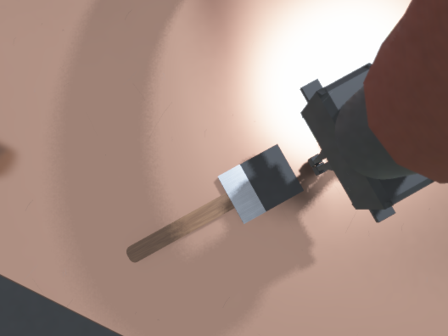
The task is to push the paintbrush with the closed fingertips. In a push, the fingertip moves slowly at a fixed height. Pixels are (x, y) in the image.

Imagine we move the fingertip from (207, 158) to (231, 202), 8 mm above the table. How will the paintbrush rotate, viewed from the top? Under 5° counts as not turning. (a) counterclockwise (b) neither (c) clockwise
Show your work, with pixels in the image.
In the image, it goes mostly down.
The center of mass is at (230, 200).
The push's line passes through the center of mass.
Pushing down, through the center of mass, slides it with almost no turn.
Answer: b
